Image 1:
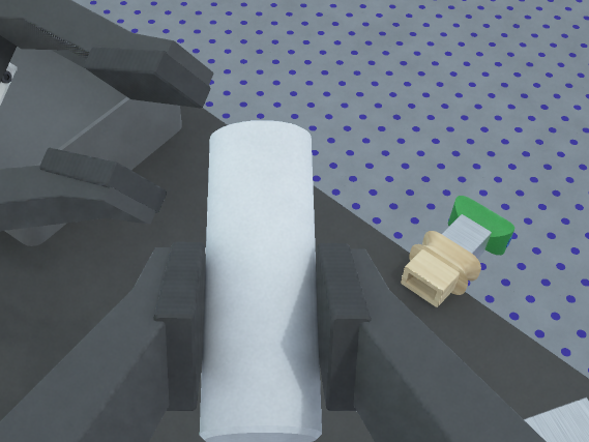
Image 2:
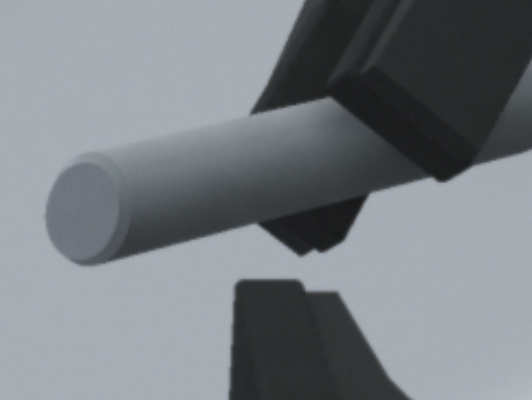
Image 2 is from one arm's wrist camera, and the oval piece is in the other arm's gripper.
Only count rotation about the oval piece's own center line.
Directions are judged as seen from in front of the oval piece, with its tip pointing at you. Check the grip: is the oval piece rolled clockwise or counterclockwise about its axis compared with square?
Clockwise
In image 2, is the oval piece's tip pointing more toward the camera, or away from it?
Toward
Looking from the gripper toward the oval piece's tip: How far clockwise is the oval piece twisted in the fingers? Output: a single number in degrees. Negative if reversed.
-3.2
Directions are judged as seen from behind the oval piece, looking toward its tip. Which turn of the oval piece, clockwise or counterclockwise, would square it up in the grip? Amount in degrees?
Clockwise, 3.2°
